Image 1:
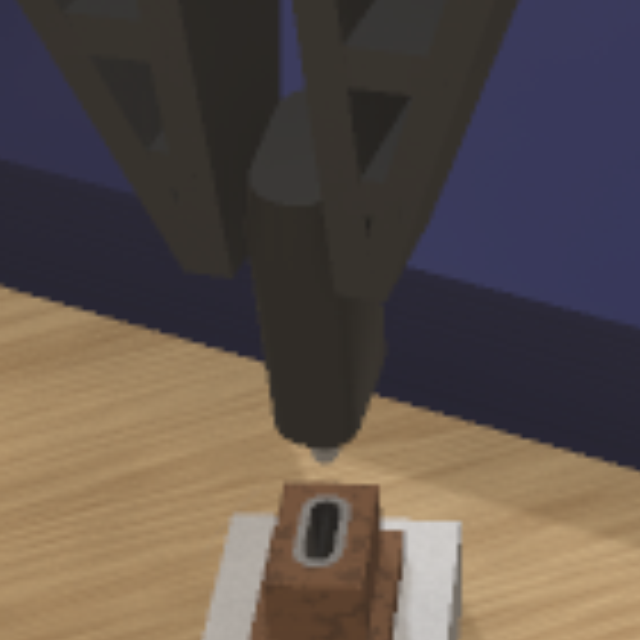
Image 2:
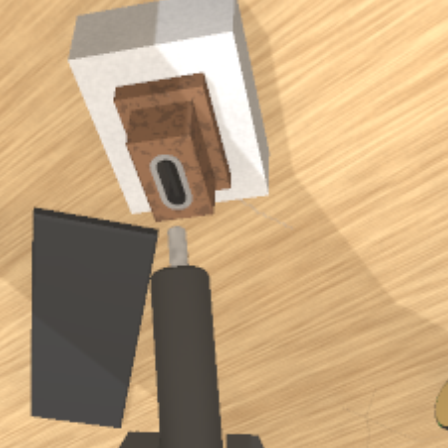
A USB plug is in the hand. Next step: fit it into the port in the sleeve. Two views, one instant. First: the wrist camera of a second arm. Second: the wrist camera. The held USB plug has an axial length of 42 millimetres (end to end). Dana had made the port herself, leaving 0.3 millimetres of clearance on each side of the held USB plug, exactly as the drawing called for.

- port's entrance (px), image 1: (322, 530)
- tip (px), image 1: (334, 428)
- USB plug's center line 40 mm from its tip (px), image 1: (306, 159)
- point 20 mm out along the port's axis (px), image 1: (309, 365)
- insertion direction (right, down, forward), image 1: [0.02, 0.78, 0.63]
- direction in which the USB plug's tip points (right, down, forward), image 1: [0.01, 0.51, 0.86]
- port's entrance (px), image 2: (171, 182)
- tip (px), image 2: (177, 238)
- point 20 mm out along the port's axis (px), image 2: (162, 283)
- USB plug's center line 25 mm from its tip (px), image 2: (189, 408)
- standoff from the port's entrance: 12.4 mm
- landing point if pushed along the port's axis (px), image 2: (182, 178)
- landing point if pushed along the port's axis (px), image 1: (341, 527)
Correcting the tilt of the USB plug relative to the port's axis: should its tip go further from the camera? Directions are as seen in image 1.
no
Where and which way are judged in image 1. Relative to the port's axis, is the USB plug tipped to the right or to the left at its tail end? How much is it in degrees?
left, 1.2°
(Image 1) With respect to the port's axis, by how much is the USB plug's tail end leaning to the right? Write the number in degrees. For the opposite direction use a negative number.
-1.2
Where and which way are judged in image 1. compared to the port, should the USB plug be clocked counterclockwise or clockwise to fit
counterclockwise
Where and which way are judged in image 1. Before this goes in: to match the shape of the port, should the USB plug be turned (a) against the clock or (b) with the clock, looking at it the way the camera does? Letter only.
a
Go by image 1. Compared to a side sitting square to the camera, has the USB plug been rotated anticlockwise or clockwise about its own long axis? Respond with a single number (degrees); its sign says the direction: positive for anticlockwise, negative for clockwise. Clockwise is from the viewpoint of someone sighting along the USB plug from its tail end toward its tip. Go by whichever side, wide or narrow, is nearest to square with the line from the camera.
-22.8
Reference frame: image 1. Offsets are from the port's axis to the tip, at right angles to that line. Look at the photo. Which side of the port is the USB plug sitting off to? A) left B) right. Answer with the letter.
B
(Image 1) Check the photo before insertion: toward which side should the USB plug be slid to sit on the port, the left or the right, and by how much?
The left, 1.9 mm
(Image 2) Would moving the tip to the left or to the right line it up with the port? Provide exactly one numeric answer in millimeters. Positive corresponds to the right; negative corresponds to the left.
-1.6
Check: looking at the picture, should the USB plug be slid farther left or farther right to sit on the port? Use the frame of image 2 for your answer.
Farther left
